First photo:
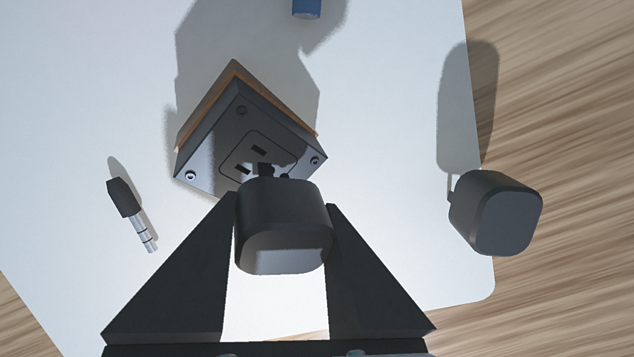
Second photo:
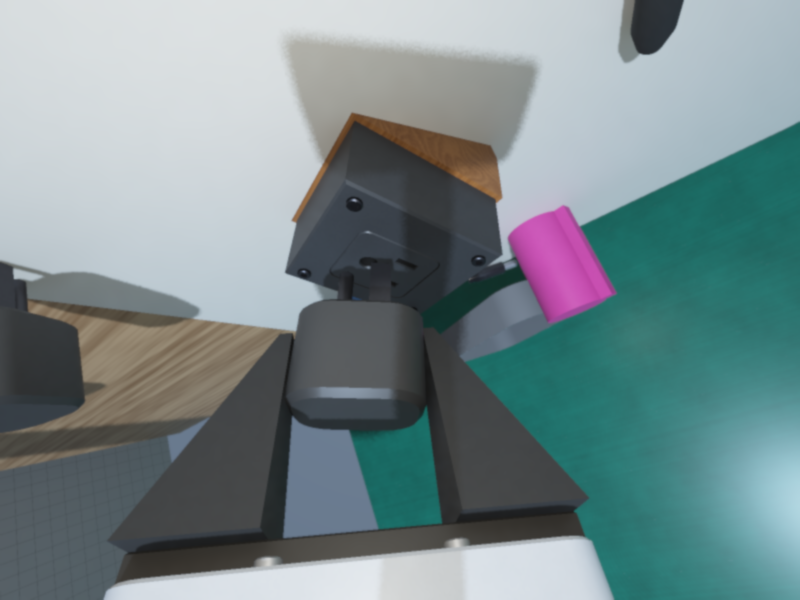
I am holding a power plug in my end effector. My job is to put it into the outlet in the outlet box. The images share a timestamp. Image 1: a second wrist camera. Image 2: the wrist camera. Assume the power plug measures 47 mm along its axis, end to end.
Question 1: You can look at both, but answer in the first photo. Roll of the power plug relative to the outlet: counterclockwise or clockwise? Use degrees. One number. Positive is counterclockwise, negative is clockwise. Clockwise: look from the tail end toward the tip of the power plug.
28
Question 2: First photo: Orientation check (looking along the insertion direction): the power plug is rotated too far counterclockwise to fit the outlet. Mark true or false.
True
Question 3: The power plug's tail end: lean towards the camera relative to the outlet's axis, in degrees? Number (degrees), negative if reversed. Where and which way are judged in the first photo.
-2
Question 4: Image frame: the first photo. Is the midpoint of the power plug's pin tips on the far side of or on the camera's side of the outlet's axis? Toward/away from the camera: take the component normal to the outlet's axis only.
far side
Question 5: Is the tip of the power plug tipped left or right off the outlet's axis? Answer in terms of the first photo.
right
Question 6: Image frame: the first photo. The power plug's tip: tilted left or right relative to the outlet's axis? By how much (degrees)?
right, 3°
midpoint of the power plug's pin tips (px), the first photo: [272, 175]
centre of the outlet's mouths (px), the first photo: [259, 165]
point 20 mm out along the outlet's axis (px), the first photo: [265, 190]
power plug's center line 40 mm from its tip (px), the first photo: [284, 240]
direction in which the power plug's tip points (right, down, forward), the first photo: [-0.22, -0.61, 0.76]
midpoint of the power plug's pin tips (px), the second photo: [364, 275]
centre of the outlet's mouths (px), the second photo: [383, 268]
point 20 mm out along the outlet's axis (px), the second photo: [379, 320]
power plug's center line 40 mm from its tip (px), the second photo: [357, 391]
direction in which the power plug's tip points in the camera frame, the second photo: [0.00, -0.82, 0.58]
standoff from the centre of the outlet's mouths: 5 mm
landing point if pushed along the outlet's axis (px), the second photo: [366, 263]
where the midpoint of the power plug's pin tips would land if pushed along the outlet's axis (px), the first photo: [270, 169]
